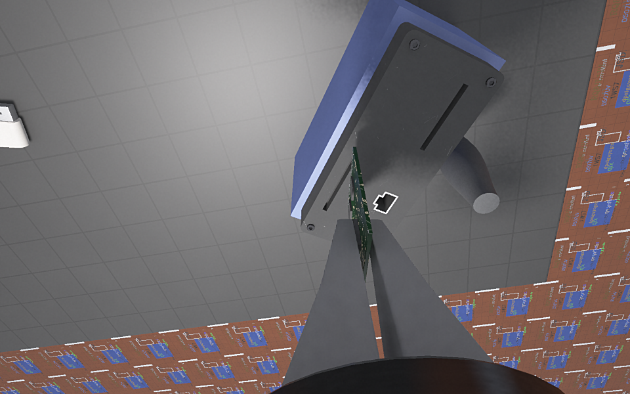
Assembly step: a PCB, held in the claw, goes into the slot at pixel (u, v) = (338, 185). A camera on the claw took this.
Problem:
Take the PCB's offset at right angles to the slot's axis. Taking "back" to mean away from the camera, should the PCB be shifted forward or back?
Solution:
back
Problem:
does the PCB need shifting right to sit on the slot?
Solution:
no
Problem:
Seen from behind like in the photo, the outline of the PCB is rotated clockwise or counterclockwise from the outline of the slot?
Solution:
counterclockwise
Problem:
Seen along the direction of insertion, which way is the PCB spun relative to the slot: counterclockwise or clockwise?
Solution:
It's spun counterclockwise.
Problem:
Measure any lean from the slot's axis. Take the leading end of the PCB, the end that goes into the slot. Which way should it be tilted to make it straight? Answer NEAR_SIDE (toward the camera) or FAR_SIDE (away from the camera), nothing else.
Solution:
FAR_SIDE
